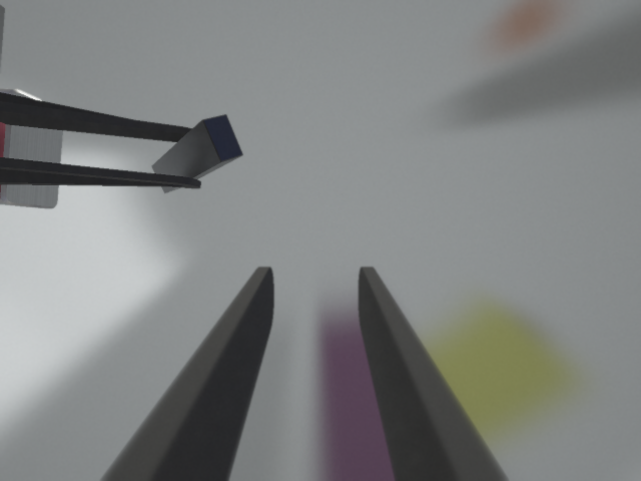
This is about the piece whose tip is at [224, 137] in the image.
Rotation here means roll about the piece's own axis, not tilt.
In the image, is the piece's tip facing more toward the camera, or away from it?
toward
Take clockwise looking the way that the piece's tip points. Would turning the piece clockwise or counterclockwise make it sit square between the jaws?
counterclockwise
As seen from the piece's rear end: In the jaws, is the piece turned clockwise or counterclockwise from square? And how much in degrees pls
28 deg clockwise
